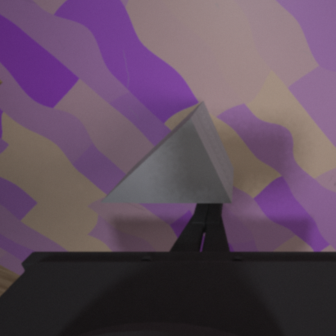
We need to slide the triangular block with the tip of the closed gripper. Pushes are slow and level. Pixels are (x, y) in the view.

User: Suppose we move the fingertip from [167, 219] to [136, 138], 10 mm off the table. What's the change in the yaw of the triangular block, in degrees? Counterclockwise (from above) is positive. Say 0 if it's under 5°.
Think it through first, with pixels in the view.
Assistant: In the view, it goes mostly up.
The center of mass is at [182, 160]. Projected to the push's height, it's at [185, 155].
The push's line passes left of the center of mass.
Pushing up, left of the center of mass, turns it clockwise.
Answer: -45
